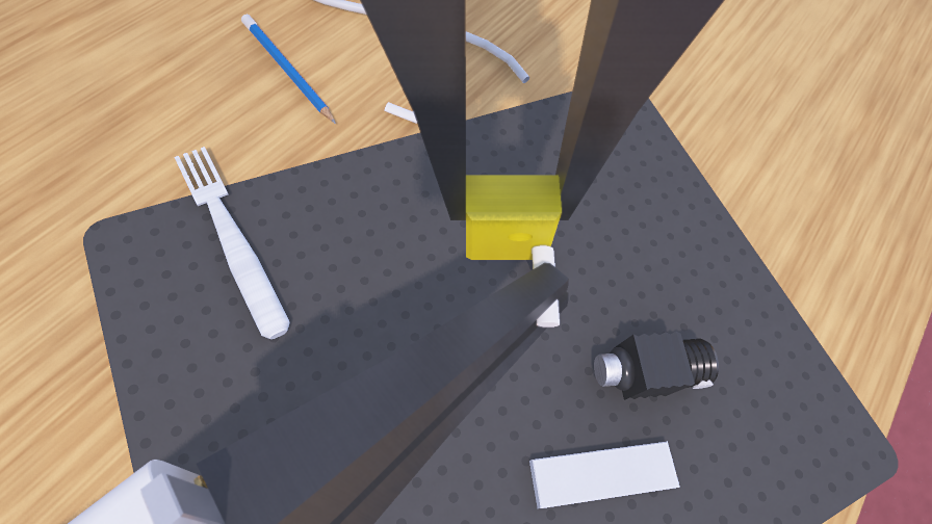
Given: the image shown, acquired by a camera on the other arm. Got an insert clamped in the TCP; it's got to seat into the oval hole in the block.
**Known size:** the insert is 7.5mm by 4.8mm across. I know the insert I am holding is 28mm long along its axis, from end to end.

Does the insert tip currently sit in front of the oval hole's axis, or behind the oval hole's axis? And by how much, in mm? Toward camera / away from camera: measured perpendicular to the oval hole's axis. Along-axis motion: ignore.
behind, 7.0 mm

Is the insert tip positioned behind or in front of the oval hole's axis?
behind

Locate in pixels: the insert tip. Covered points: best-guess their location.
(542, 249)

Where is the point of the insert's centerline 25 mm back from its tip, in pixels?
(547, 316)

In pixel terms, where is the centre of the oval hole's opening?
(520, 237)

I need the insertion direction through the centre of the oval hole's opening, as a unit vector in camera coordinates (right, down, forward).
[0.00, -0.91, 0.42]

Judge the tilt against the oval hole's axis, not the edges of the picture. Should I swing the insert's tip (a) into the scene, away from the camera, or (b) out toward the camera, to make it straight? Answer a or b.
b

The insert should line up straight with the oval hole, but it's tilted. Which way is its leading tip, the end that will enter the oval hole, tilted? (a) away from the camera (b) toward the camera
a

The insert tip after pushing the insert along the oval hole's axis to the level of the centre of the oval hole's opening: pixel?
(542, 245)

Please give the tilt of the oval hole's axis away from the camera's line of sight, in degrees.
63°

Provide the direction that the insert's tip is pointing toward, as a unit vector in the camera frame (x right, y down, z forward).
[0.00, -0.89, 0.47]

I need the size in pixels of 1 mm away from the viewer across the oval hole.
1.4

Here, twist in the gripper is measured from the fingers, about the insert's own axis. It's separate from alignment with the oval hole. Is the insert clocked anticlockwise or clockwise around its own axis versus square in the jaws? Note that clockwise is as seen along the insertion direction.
clockwise

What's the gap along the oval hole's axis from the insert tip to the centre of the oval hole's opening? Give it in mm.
1.5 mm
